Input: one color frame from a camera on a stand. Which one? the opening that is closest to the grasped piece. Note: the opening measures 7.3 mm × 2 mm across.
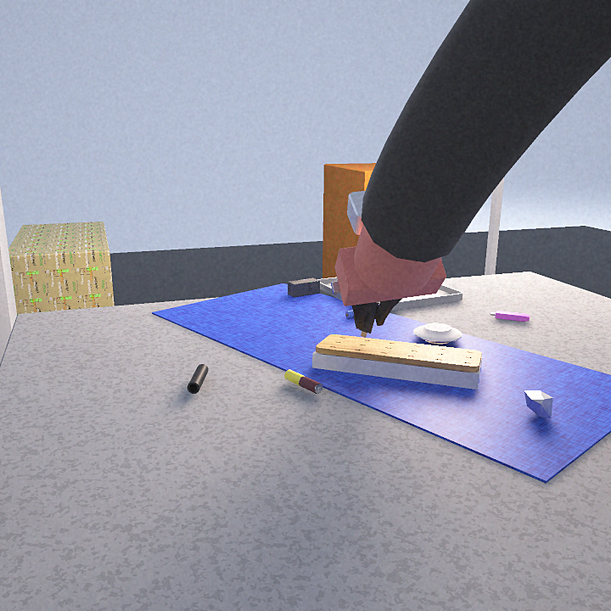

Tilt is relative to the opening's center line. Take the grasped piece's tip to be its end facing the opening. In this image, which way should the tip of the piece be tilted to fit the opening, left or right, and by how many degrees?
Right, 11 degrees
